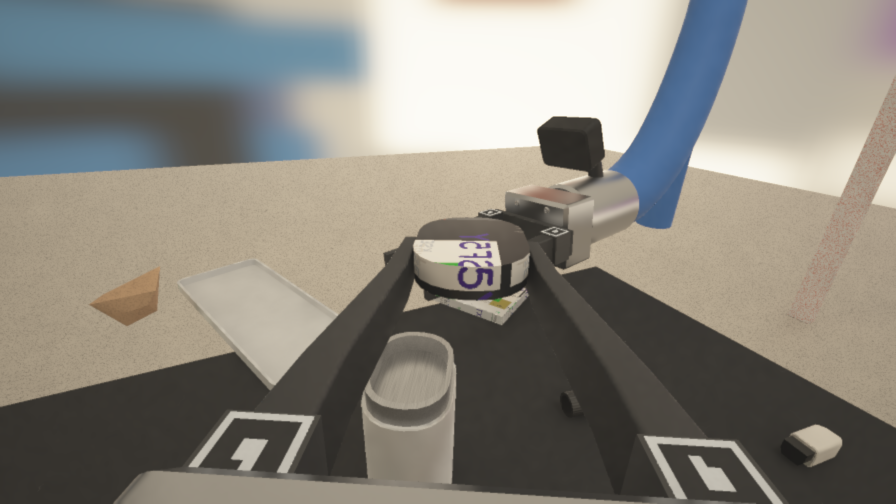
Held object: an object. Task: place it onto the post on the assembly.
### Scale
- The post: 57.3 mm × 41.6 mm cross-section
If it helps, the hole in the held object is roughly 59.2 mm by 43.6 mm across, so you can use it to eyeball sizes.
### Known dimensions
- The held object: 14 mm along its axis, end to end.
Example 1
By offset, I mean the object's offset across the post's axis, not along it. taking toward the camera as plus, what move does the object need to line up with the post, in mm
-3 mm
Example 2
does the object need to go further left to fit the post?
yes
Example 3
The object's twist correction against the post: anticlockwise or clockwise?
The twist correction is clockwise.
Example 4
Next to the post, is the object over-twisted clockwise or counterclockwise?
counterclockwise
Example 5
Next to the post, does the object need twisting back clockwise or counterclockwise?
clockwise
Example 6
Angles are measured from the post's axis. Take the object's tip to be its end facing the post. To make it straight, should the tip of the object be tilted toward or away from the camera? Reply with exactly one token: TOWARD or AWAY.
AWAY
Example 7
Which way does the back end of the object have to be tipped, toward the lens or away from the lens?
Toward the lens
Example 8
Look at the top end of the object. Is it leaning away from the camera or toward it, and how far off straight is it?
Away from the camera, 2.7 degrees
